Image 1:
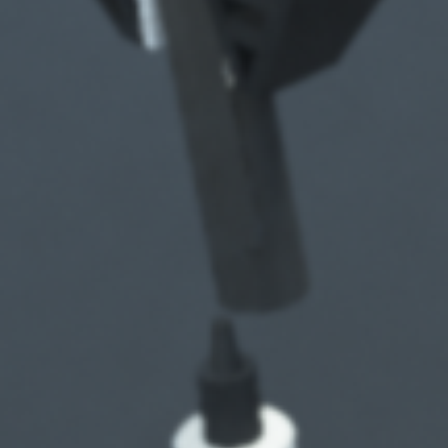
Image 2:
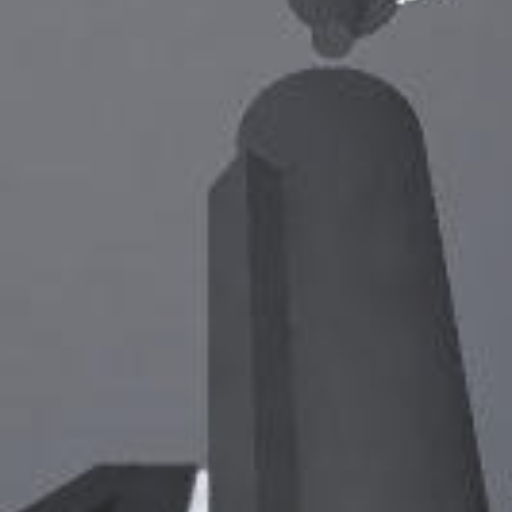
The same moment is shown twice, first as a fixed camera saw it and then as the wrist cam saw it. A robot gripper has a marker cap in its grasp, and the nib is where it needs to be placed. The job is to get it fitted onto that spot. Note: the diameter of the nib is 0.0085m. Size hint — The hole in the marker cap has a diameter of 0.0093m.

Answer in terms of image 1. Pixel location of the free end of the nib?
(221, 321)
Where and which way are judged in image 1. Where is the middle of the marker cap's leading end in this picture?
(265, 294)
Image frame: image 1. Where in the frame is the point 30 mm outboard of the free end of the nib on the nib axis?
(198, 116)
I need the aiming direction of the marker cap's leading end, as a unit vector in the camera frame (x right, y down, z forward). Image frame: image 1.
[0.12, 0.91, 0.40]
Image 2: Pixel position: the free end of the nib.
(332, 40)
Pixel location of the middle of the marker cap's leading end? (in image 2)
(330, 148)
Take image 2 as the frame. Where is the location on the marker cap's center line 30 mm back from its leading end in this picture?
(363, 481)
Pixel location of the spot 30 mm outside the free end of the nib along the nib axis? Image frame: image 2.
(272, 362)
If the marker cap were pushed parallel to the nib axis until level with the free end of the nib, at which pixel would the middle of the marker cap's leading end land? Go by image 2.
(331, 139)
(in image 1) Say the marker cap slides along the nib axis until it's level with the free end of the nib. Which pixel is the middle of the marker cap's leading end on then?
(265, 300)
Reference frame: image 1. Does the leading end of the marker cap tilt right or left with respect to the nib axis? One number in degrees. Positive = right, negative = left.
4.8
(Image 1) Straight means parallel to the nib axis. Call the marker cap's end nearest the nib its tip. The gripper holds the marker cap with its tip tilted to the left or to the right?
The tip is tilted to the right.
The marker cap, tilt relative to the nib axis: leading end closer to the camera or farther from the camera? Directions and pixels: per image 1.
Closer
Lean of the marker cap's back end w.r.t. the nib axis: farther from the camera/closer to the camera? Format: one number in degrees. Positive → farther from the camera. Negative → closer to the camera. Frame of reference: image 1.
7.2
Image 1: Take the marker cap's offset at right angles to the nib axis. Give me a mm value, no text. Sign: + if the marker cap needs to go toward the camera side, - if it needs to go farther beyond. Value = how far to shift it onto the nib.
4
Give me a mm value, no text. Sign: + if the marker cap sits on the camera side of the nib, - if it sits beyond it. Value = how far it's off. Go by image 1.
-4
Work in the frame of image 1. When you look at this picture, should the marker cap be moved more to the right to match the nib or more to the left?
left
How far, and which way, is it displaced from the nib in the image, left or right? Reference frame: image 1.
6 mm right
